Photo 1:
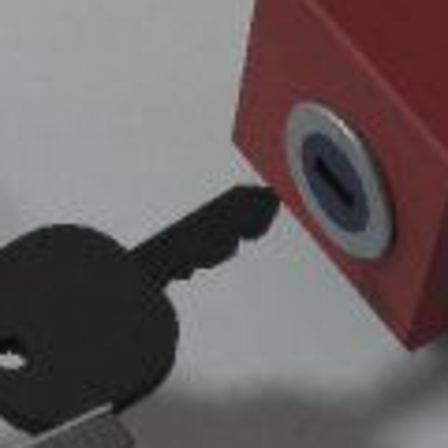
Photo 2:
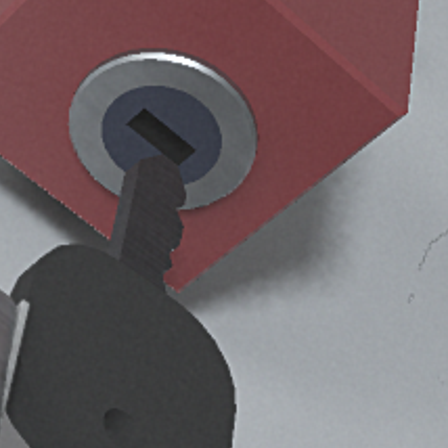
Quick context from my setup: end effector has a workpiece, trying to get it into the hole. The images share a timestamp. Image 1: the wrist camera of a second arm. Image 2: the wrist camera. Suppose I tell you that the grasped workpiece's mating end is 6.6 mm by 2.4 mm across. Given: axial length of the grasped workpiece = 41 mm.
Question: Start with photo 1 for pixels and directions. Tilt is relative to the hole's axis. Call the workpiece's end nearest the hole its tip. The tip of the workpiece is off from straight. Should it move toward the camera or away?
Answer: toward

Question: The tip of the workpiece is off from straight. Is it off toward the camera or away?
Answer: away

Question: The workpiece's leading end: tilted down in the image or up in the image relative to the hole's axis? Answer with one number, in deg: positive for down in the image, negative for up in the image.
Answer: -3

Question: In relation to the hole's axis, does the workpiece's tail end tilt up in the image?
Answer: No

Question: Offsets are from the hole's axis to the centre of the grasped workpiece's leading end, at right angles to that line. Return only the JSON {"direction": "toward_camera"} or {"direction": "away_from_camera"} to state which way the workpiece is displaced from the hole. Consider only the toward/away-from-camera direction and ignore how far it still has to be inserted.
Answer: {"direction": "toward_camera"}

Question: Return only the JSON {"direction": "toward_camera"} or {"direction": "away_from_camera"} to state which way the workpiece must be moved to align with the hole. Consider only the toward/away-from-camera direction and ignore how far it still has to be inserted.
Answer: {"direction": "away_from_camera"}

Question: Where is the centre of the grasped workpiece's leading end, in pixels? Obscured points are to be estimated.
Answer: (274, 198)

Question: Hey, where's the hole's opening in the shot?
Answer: (334, 183)

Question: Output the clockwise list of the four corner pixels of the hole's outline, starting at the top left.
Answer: (317, 153), (355, 197), (351, 213), (314, 168)

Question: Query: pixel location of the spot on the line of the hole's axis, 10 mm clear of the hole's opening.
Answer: (262, 222)

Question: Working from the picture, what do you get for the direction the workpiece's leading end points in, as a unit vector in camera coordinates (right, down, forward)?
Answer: [0.81, -0.51, 0.28]

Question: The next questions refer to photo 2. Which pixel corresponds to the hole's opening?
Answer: (161, 137)

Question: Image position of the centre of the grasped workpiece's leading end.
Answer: (162, 166)

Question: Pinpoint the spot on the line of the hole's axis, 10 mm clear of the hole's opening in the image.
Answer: (144, 194)

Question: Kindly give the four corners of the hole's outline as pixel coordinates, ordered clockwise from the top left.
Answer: (126, 123), (144, 107), (196, 150), (178, 166)

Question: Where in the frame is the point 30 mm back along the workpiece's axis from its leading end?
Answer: (120, 381)

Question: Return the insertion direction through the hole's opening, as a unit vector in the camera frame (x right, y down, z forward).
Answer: [0.12, -0.64, 0.76]

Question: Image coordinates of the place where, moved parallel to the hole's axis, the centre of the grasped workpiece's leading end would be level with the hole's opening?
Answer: (175, 118)

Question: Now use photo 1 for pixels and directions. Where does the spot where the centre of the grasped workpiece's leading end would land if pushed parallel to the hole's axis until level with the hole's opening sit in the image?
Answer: (335, 165)
